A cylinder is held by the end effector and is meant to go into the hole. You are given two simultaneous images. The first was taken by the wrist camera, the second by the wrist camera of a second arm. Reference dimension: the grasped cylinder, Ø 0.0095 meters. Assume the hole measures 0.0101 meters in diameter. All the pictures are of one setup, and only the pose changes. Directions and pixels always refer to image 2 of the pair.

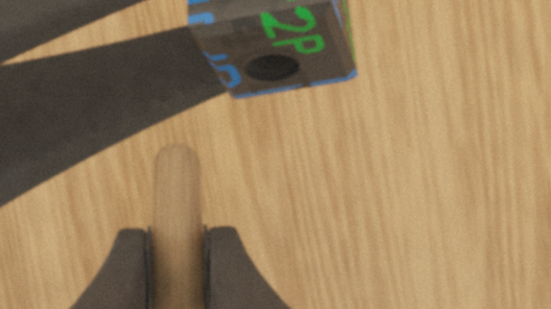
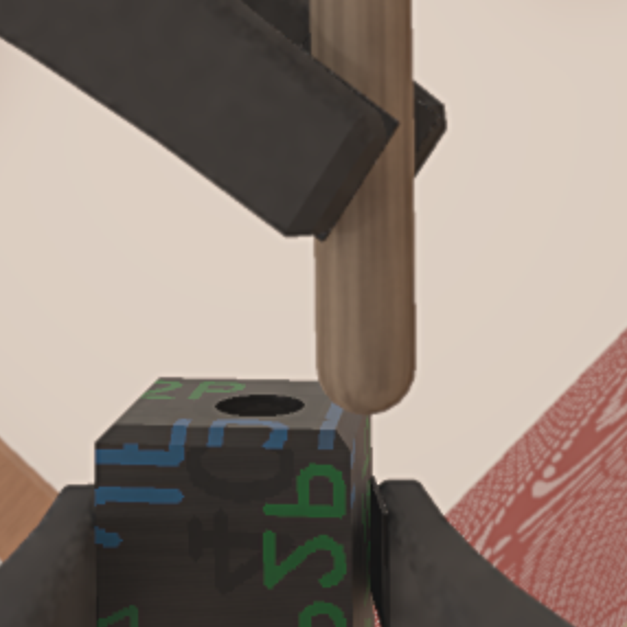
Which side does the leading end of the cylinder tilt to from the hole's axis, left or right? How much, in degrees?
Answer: 0.0°
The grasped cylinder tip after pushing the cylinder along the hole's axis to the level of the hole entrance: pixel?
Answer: [367, 469]

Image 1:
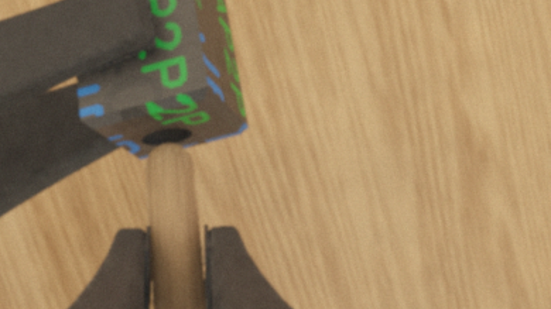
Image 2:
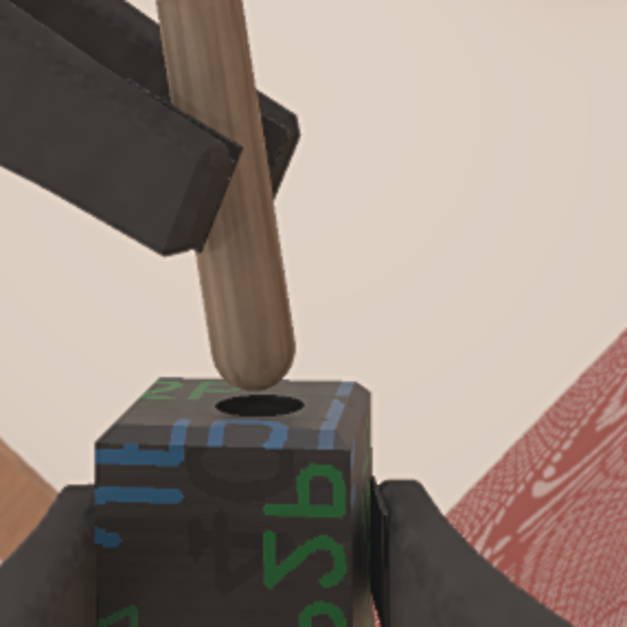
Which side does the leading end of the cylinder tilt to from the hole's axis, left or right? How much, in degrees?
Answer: Right, 7.9°
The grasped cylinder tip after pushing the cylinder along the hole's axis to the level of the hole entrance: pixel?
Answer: [259, 405]

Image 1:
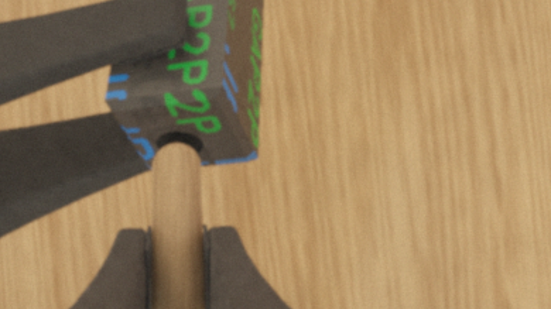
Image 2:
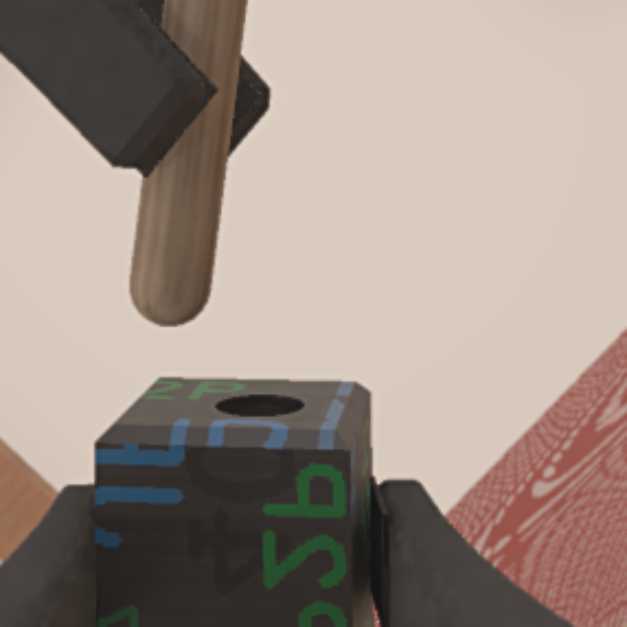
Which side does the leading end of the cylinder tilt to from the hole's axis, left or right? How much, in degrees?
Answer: Left, 8.2°
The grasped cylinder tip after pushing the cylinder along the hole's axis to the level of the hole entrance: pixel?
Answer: [166, 394]

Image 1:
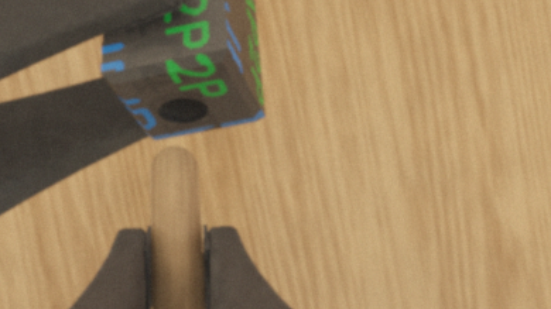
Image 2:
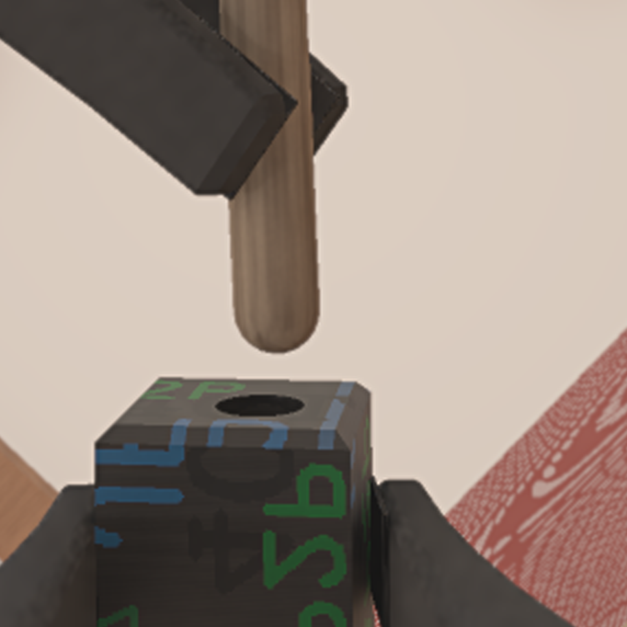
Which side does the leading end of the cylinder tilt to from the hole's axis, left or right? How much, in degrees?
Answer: Right, 1.6°
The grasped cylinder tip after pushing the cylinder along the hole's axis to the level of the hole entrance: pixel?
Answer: [279, 412]

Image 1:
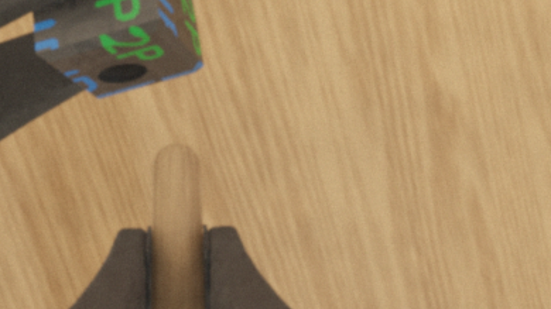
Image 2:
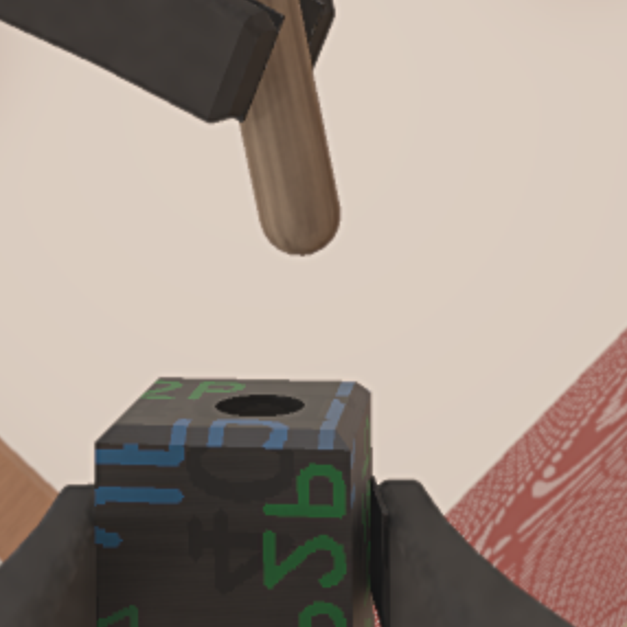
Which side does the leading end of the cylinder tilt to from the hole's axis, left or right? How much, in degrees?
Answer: Right, 10.6°
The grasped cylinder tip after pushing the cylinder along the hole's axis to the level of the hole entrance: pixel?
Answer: [310, 390]
